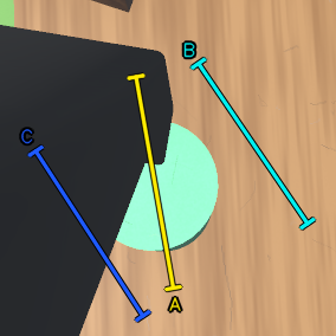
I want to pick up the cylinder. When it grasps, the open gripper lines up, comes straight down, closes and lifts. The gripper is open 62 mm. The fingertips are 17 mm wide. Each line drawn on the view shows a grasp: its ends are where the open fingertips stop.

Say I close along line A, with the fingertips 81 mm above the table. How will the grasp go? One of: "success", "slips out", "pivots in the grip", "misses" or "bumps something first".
success
